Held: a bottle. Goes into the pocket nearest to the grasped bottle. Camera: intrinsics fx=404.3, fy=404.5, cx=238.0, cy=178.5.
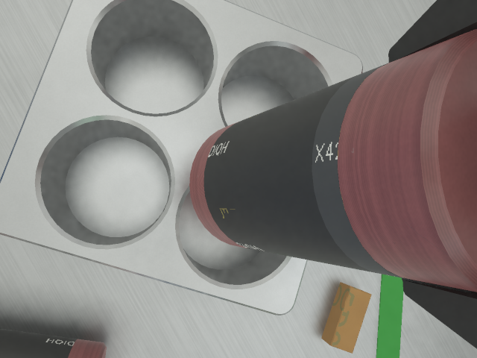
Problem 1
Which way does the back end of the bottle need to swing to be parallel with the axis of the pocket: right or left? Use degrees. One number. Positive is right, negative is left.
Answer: -17

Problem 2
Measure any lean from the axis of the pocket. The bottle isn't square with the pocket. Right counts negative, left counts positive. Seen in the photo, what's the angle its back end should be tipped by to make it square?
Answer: 17°

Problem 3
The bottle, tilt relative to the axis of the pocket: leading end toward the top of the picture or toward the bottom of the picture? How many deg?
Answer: 0 degrees

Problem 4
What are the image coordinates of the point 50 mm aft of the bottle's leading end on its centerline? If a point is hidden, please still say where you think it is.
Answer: [315, 178]

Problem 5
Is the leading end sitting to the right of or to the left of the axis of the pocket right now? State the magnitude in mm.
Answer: Left, 4.6 mm

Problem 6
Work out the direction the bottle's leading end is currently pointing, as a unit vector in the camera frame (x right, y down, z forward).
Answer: [-0.47, 0.06, 0.88]

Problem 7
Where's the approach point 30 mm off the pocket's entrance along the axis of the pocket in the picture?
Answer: [251, 227]

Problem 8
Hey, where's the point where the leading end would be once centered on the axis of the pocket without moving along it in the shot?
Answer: [255, 228]

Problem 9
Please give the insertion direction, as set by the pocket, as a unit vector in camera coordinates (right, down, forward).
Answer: [-0.19, 0.07, 0.98]

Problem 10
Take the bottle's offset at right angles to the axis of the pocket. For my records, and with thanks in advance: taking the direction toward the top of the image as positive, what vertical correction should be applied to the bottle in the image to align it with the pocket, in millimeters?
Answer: -19.3 mm

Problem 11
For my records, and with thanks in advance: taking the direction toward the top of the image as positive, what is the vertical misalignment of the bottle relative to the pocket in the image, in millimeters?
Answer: +19.3 mm

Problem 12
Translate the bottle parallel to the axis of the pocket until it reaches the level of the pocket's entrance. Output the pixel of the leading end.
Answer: [231, 188]

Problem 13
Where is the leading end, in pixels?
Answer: [245, 185]

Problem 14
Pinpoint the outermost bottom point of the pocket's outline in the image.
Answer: [239, 285]

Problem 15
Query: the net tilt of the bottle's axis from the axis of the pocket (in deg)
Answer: 17 degrees
